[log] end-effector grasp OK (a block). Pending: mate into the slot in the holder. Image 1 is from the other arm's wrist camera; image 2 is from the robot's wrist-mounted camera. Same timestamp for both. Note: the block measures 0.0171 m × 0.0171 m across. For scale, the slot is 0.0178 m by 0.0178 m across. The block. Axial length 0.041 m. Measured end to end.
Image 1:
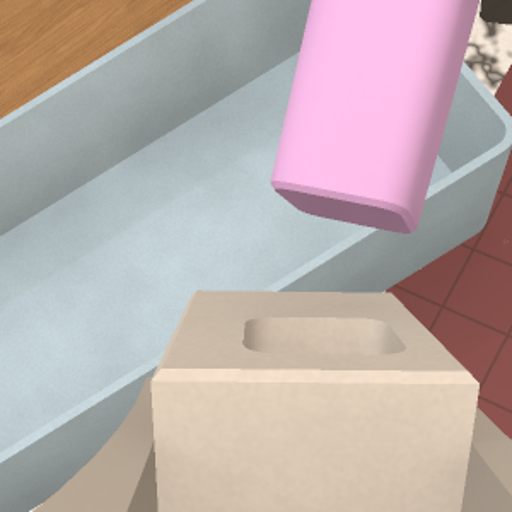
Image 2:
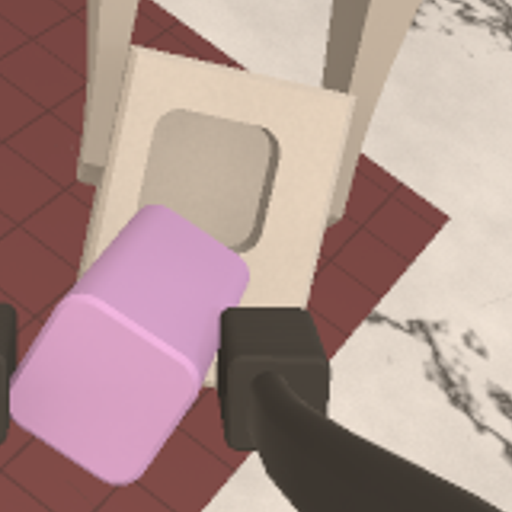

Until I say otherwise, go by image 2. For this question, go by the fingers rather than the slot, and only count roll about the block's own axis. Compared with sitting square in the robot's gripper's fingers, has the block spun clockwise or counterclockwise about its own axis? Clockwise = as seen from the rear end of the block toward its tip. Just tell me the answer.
clockwise

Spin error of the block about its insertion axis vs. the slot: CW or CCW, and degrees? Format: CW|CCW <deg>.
CW 20

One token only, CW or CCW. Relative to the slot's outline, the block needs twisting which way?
CCW

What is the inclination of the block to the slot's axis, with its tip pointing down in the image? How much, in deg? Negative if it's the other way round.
-8

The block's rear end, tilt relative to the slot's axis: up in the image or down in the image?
down

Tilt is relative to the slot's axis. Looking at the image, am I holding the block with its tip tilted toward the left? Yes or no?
No

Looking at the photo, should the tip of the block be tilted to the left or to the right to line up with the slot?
To the left.

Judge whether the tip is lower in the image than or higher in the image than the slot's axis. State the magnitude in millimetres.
lower, 12.0 mm

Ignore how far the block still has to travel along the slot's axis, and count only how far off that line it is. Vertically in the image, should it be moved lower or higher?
Higher
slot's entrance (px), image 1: (320, 334)
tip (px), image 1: (345, 212)
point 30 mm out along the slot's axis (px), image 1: (335, 31)
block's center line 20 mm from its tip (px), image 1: (388, 40)
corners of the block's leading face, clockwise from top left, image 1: (268, 185), (398, 211), (413, 235), (302, 213)
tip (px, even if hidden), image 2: (169, 282)
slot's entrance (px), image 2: (208, 182)
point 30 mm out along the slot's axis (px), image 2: (236, 202)
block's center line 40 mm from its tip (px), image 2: (101, 390)
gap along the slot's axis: 12.4 mm
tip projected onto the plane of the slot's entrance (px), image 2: (162, 269)
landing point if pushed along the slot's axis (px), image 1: (339, 311)

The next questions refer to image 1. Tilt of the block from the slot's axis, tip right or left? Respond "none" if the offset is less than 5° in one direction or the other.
left

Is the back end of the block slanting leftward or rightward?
It slants rightward.
